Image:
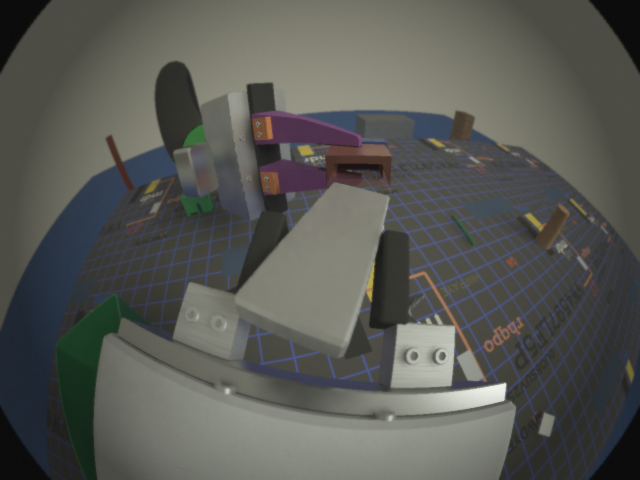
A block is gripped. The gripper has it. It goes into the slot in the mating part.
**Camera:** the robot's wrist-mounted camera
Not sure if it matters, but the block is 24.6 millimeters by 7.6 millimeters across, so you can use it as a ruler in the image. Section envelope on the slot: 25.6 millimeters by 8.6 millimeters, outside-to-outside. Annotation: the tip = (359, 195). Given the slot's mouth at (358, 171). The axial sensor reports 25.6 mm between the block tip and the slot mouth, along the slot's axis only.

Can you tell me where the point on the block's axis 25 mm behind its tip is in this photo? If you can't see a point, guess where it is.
(344, 224)
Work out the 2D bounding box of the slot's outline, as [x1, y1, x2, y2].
[333, 163, 383, 179]
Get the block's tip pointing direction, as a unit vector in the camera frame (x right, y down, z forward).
[0.35, -0.54, 0.76]
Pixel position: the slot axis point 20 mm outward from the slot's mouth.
(358, 184)
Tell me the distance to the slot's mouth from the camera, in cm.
11.8 cm
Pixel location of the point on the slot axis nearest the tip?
(358, 188)
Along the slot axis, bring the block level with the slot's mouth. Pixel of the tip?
(359, 177)
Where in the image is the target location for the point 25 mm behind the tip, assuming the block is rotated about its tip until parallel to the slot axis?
(360, 226)
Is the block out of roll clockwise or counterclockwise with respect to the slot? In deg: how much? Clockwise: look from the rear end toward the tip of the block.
9° clockwise
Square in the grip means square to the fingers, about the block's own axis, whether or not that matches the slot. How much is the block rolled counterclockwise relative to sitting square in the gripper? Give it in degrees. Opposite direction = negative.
0
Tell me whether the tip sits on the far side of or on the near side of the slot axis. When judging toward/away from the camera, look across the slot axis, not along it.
Far side
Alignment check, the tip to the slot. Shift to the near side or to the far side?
Near side
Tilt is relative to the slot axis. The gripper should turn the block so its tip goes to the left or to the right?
So the tip goes to the left.
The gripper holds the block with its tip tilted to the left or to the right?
The tip is tilted to the right.
